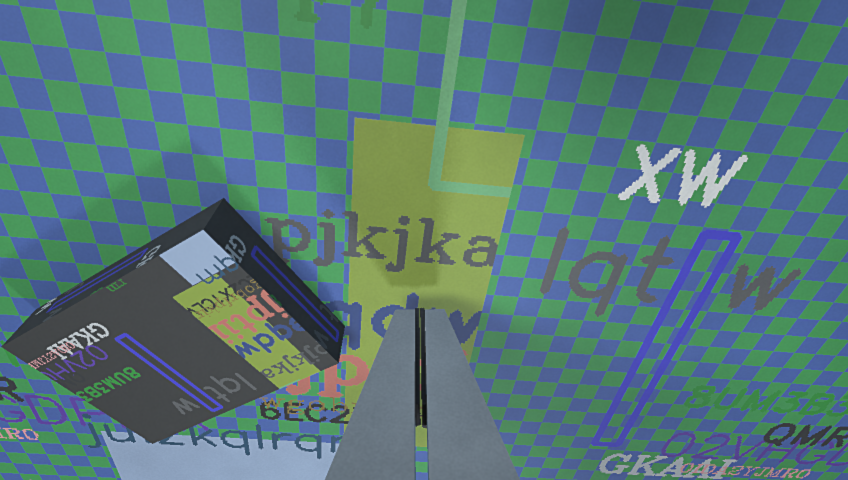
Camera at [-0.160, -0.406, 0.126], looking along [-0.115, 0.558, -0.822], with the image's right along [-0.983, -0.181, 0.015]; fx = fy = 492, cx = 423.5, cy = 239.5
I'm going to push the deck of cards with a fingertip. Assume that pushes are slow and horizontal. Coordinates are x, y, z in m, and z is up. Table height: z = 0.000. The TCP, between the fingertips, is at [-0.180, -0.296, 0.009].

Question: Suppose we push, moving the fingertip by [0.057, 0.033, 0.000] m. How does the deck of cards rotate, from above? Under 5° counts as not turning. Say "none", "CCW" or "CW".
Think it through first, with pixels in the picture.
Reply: The push goes from [419, 318] to [242, 367].
In the picture, it goes mostly left.
The center of mass is at [183, 335].
The push's line passes below the center of mass.
Pushing left, below the center of mass, turns it clockwise.
Answer: CW

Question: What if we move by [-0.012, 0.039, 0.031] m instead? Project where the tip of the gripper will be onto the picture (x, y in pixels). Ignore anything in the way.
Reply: [434, 478]

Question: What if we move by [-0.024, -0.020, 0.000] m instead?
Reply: [507, 281]
